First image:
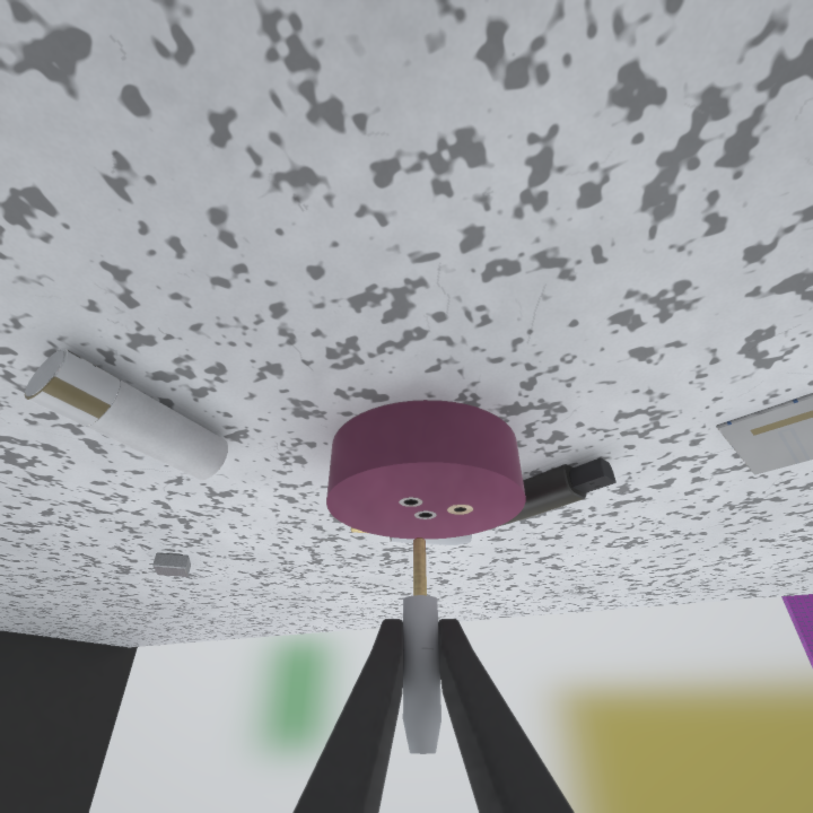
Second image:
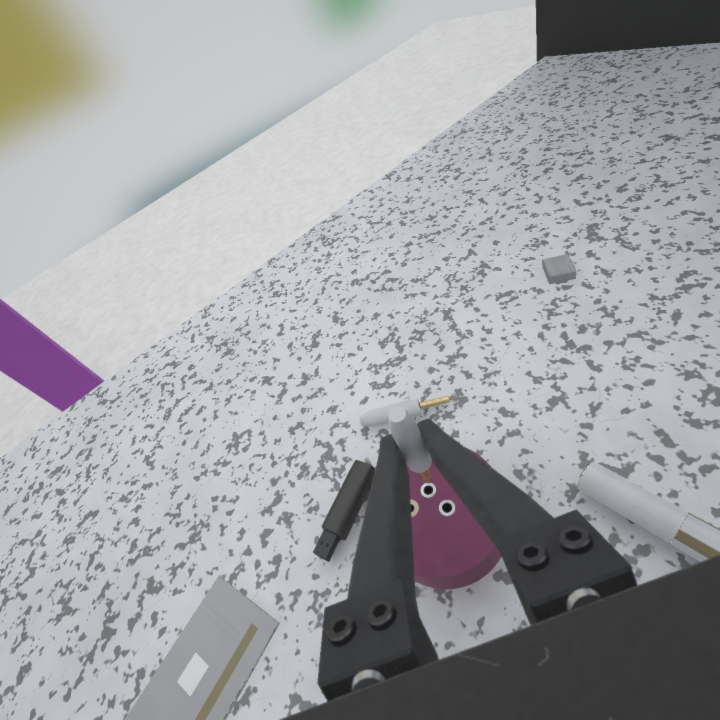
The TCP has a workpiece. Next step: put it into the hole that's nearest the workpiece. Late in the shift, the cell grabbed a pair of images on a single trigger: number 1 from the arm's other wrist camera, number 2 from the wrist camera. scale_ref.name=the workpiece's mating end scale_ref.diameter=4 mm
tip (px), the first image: (419, 538)
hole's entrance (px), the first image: (425, 515)
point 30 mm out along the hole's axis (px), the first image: (427, 614)
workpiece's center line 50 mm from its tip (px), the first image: (422, 731)
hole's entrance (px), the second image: (428, 490)
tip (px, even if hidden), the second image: (428, 480)
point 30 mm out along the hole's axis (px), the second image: (413, 459)
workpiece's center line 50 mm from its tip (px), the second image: (400, 421)
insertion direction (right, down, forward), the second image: [0.33, 0.64, 0.70]
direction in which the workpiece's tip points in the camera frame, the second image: [0.33, 0.64, 0.70]
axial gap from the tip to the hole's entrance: 7.6 mm
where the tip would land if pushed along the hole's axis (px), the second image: (432, 487)
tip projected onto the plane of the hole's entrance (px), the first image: (418, 515)
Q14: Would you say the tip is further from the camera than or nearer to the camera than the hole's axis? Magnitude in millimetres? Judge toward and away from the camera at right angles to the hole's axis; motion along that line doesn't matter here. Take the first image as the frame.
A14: further, 0.6 mm
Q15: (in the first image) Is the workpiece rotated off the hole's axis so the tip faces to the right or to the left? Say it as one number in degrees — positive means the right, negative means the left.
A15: 0
